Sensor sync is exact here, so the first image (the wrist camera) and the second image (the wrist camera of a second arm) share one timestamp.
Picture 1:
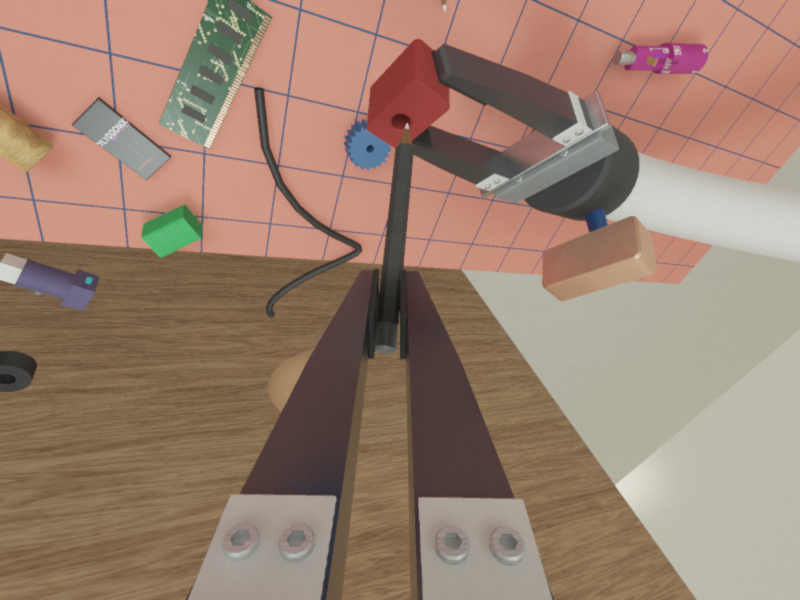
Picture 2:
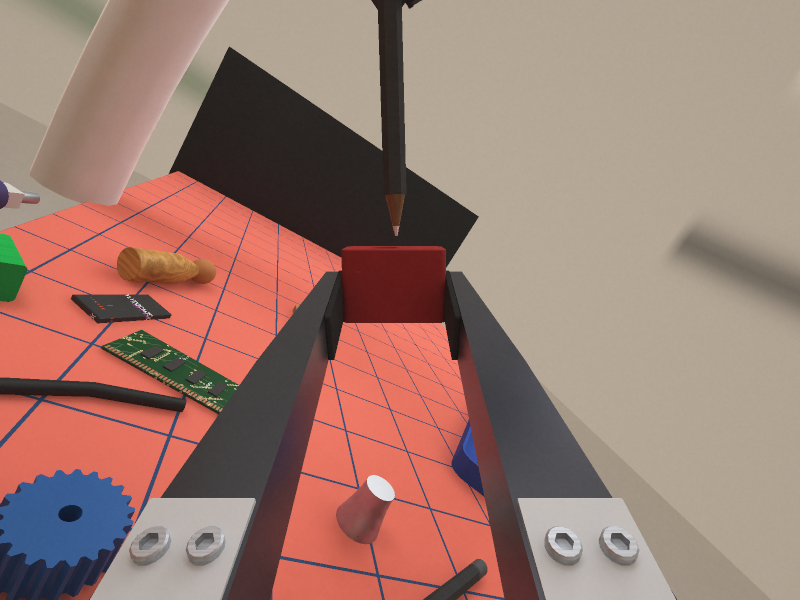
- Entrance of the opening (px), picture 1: [400, 123]
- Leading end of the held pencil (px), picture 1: [407, 124]
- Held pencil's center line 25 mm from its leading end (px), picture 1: [402, 167]
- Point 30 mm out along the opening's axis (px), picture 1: [398, 174]
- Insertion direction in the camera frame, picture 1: [0.04, -0.92, 0.39]
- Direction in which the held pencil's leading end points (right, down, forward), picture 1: [0.08, -0.92, 0.39]
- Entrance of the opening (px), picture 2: [383, 247]
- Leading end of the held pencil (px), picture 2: [396, 236]
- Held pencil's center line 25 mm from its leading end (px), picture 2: [394, 166]
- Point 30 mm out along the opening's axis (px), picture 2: [382, 164]
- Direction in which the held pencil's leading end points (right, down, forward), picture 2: [0.03, 0.99, 0.15]
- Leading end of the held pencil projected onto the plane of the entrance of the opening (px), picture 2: [396, 247]
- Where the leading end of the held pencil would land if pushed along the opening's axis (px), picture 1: [407, 117]
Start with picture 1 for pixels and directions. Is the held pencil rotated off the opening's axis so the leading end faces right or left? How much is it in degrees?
3° right
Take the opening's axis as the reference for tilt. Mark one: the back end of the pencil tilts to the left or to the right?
left
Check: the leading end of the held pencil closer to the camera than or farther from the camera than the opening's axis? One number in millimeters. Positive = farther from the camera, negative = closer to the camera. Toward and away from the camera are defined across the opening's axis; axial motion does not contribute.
-3.8
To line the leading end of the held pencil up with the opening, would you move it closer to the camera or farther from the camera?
Farther
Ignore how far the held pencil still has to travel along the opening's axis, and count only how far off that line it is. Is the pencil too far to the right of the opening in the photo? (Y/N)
Y
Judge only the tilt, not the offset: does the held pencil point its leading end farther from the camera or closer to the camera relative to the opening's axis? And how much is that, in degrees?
0°
